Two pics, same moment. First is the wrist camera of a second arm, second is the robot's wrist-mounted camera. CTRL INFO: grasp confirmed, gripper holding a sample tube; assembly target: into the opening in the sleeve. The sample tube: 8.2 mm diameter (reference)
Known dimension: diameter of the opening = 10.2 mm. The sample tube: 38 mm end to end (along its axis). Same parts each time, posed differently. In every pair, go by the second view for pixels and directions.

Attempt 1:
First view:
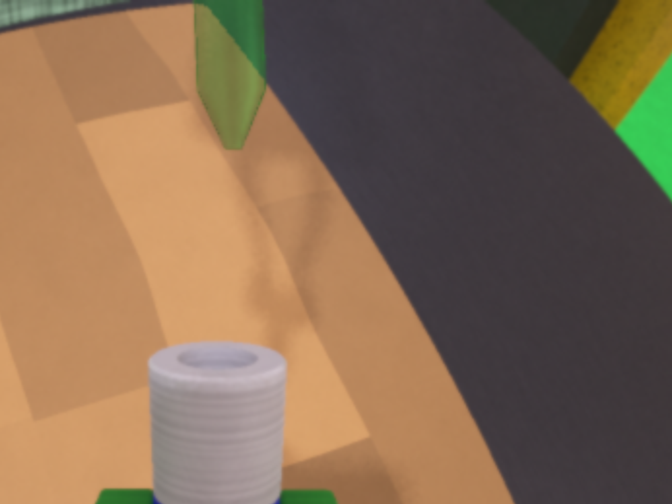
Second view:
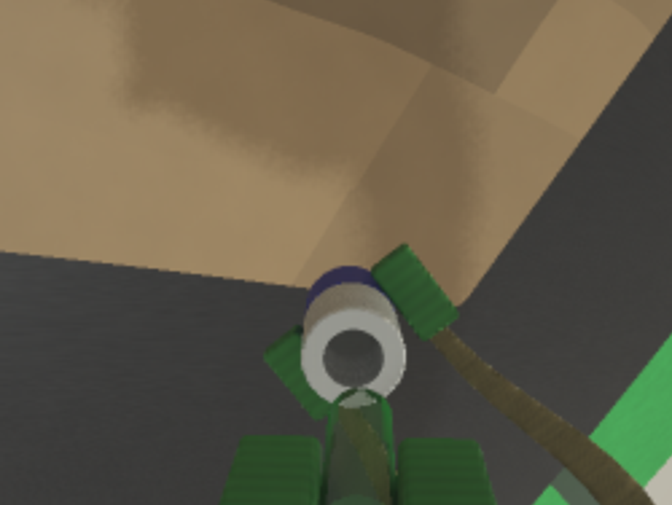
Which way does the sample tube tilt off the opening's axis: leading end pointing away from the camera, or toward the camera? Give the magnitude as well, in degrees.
0 degrees
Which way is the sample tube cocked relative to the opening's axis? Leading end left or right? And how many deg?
2 degrees right
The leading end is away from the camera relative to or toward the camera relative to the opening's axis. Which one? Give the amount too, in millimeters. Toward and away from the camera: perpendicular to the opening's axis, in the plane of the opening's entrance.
2.7 mm toward
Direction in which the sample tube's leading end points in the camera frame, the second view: [-0.01, -0.35, 0.94]

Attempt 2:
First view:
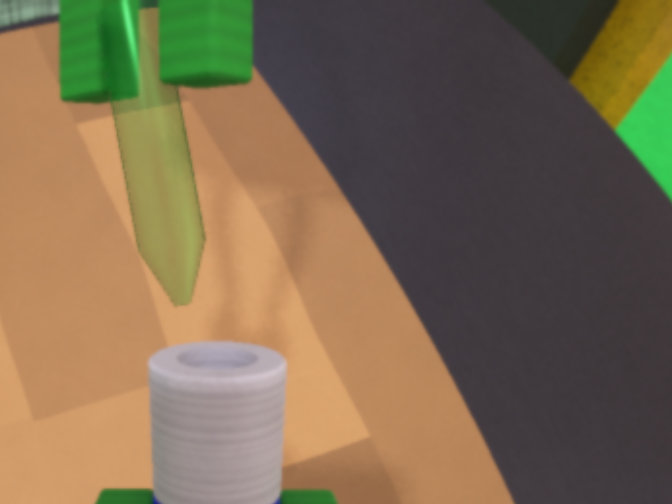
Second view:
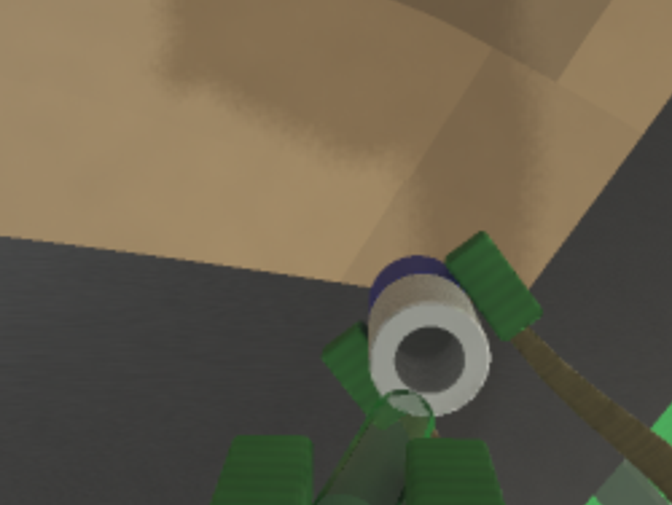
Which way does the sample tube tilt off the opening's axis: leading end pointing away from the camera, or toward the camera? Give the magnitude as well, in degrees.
3 degrees away
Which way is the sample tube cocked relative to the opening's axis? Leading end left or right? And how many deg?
13 degrees right
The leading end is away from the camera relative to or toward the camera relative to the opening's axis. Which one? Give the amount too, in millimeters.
2.9 mm away
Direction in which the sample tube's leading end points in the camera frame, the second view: [0.21, -0.34, 0.92]

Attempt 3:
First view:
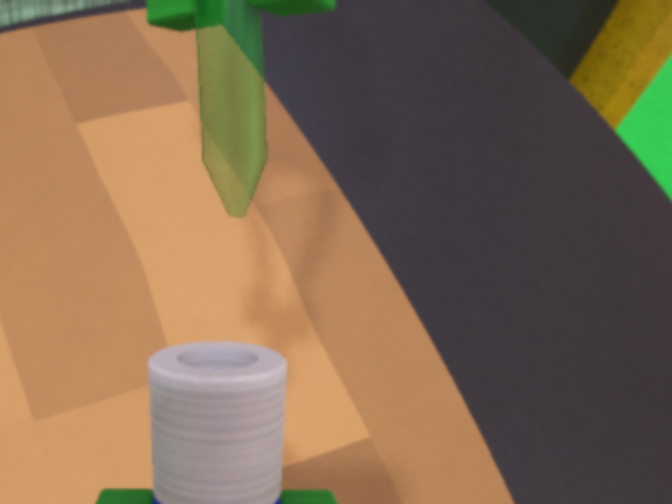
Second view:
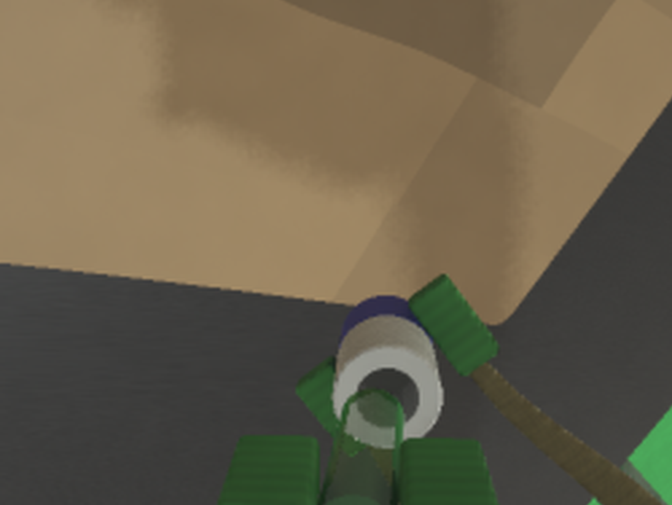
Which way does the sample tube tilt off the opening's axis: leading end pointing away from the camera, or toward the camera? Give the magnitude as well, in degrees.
0 degrees
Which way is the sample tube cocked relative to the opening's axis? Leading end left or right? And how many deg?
3 degrees right
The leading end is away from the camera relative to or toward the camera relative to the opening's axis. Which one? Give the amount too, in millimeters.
6.4 mm toward
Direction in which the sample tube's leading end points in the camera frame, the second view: [0.06, -0.34, 0.94]

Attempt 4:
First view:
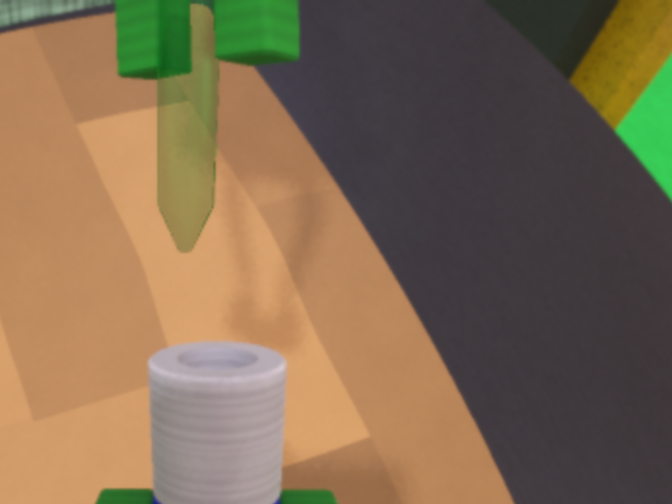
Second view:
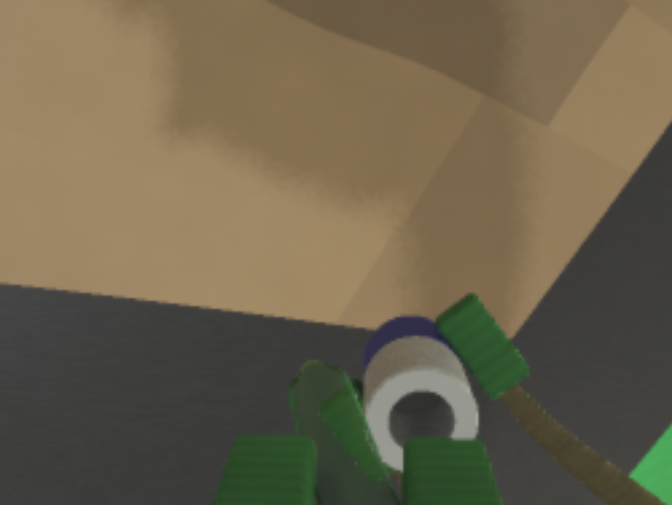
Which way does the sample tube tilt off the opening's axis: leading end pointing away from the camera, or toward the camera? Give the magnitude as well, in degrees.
12 degrees toward
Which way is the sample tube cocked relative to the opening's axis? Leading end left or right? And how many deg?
11 degrees left
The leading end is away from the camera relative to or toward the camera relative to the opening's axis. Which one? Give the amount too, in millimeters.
12.8 mm toward
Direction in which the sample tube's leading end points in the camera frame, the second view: [-0.22, -0.50, 0.84]

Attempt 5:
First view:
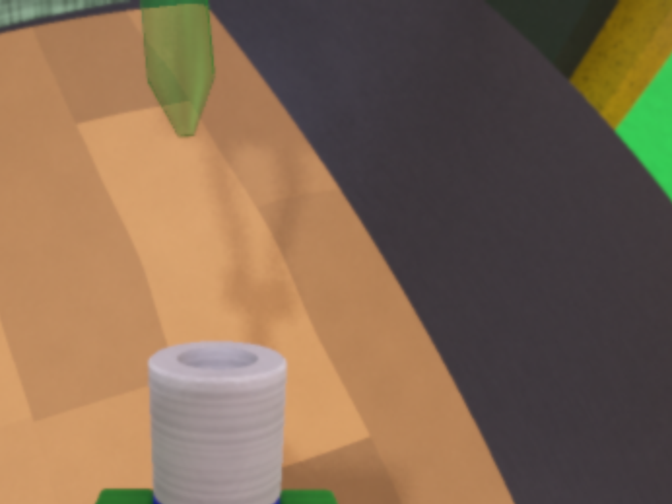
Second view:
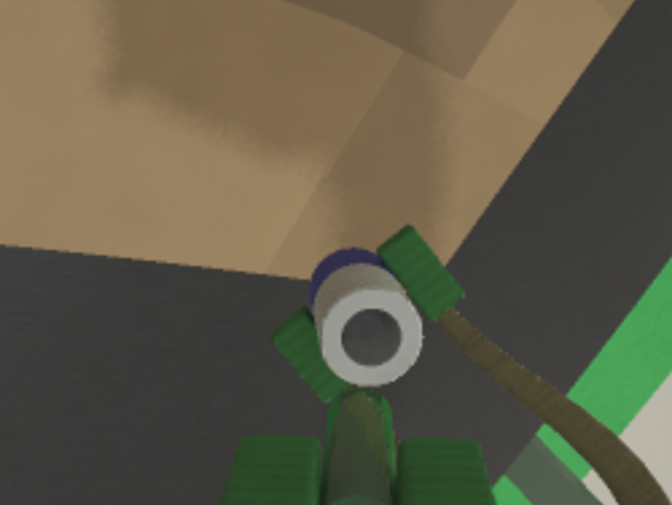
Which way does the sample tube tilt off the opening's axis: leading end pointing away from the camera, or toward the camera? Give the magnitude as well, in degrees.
3 degrees away
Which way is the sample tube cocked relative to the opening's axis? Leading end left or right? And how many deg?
6 degrees right
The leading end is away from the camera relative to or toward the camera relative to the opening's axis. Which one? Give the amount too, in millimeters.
1.5 mm toward
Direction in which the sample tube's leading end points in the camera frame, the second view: [-0.01, -0.35, 0.94]
